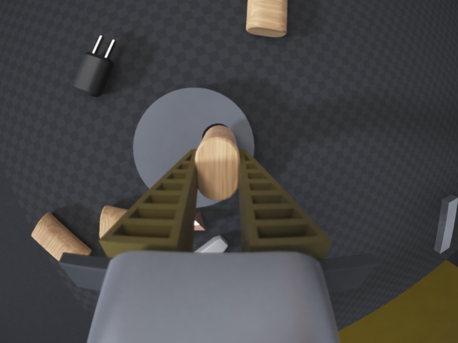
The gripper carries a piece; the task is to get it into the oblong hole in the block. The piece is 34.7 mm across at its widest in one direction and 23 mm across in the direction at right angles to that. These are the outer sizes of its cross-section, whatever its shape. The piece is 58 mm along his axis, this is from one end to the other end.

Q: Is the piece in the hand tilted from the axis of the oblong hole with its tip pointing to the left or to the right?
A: right
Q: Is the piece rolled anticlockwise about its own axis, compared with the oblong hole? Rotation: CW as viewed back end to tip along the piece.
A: no
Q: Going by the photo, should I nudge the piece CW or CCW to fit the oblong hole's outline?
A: Nudge it 2.9° CCW.
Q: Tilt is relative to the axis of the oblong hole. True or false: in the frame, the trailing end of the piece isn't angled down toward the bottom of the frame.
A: False
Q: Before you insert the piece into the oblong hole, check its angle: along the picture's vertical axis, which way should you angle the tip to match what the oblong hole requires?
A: Down
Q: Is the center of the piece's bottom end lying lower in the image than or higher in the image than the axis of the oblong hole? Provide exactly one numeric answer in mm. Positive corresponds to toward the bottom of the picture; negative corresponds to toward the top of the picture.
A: 0.0
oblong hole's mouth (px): [218, 146]
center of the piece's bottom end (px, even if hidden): [219, 148]
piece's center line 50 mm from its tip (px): [217, 166]
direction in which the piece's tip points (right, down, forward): [-0.02, -0.28, 0.96]
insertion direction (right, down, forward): [-0.13, -0.22, 0.97]
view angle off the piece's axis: 11.2°
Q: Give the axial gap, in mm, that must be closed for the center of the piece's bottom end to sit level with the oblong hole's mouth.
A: Can't tell exactly from nearly end-on: about 6 to 26 mm. A look from the side would settle it.
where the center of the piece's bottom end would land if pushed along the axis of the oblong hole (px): [218, 146]
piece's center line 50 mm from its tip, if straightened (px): [228, 161]
